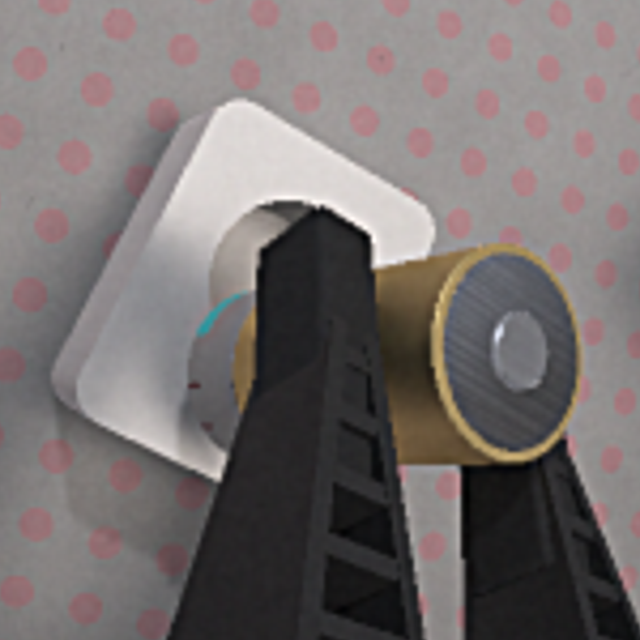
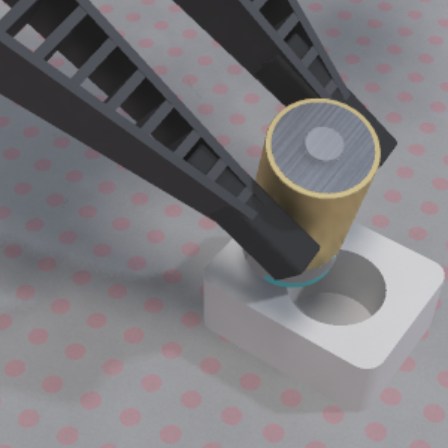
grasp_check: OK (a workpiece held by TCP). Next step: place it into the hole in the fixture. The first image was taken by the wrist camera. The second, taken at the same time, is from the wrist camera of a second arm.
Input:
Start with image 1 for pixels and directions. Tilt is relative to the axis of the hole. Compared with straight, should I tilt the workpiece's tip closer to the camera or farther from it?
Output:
Farther from the camera.
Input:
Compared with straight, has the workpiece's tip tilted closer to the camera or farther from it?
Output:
Closer to the camera.
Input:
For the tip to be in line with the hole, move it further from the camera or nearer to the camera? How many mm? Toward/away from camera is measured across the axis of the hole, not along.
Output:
Further, 6 mm
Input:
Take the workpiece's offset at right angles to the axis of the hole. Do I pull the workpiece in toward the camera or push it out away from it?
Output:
Push it out away from the camera, 6 mm.
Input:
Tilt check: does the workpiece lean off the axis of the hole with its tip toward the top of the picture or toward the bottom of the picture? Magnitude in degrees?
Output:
Down, 8.3 deg
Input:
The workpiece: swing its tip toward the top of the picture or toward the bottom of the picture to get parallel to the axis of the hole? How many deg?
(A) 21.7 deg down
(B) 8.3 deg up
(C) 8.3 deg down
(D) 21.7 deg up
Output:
B
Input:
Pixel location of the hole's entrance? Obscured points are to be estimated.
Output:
(290, 284)
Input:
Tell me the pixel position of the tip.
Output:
(260, 377)
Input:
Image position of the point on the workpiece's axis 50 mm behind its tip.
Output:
(515, 351)
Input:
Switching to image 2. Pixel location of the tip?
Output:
(289, 243)
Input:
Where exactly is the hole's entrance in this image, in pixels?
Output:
(336, 286)
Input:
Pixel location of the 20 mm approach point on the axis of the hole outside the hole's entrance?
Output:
(344, 235)
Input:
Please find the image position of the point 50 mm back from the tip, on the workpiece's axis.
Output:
(323, 146)
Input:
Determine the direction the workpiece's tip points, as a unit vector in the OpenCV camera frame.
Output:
[-0.07, 0.38, 0.92]
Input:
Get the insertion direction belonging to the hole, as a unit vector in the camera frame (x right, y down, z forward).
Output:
[0.00, 0.62, 0.78]
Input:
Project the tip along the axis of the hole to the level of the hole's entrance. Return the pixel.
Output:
(287, 259)
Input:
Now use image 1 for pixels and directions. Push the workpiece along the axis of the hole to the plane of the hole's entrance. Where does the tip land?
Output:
(245, 374)
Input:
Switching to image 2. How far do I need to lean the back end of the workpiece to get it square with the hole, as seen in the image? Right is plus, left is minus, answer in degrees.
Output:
-6.8°
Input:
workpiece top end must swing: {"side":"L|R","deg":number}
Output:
{"side":"L","deg":6.8}
